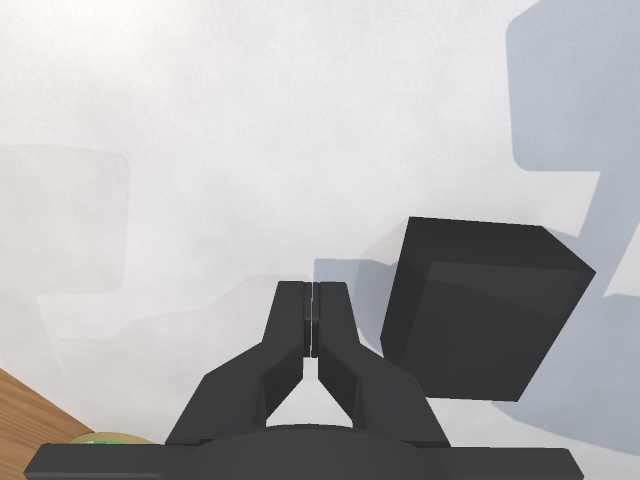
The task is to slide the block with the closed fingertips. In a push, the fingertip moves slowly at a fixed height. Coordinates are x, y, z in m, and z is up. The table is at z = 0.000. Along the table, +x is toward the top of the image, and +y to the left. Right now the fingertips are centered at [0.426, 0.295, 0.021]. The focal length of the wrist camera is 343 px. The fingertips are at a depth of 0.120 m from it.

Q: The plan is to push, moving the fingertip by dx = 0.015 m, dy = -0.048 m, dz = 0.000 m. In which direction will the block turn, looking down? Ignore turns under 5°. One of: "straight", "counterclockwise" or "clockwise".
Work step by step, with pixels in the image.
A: The push goes from [311, 300] to [457, 265].
In the image, it goes mostly right.
The center of mass is at [465, 312]. Projected to the push's height, it's at [471, 323].
The push's line passes above the center of mass.
Pushing right, above the center of mass, turns it clockwise.
Answer: clockwise
